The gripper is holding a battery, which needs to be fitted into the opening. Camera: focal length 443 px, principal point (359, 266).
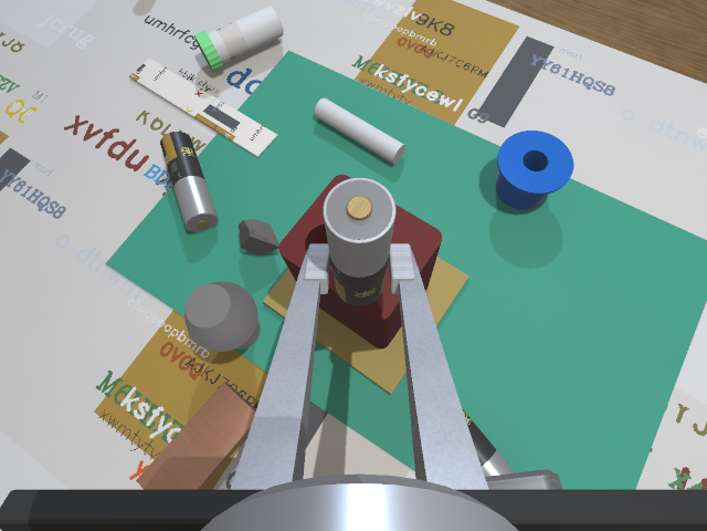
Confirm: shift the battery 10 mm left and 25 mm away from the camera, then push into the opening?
Not yet. Tilt the battery's rear end 3° left, pivoting on its tip. Then make that move, and slide it straight in.

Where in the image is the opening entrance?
(327, 244)

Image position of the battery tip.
(359, 283)

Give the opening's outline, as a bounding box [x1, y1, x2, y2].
[304, 223, 351, 266]

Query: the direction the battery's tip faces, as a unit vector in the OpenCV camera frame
[0.00, 0.34, 0.94]

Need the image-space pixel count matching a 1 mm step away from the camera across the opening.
1.9

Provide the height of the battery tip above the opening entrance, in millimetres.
9 mm

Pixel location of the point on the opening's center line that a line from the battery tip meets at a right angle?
(325, 236)

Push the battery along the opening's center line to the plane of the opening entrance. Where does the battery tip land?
(360, 289)

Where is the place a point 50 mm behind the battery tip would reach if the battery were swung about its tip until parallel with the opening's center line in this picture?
(351, 234)
